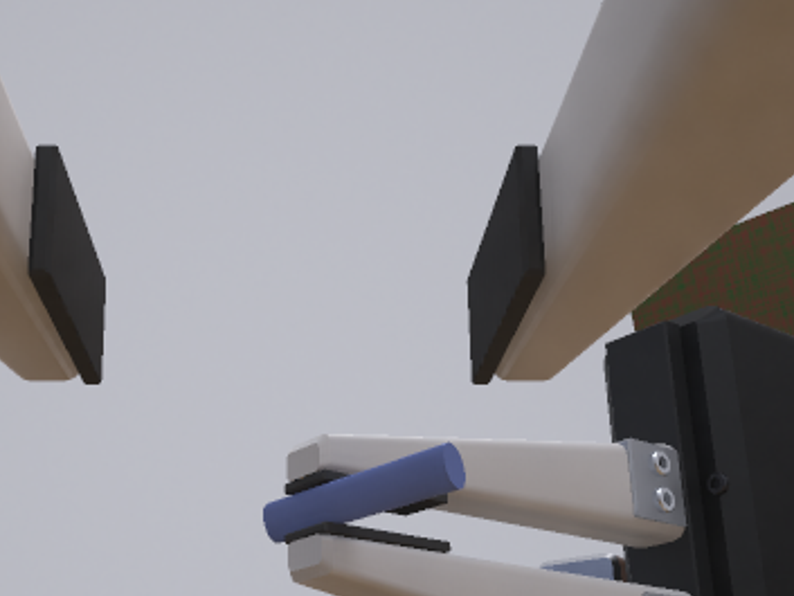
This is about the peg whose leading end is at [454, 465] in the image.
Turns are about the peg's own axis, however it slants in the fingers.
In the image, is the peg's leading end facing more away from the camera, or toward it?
toward
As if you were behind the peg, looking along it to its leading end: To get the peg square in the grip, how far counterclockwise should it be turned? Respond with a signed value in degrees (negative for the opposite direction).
17
